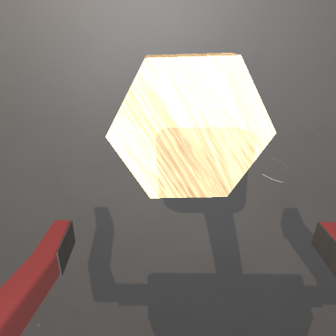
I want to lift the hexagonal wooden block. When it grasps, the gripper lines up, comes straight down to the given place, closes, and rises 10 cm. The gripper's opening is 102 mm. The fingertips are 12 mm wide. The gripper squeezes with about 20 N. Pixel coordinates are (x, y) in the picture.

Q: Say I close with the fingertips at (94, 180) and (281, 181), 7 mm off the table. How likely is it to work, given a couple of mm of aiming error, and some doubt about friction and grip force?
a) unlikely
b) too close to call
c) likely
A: b
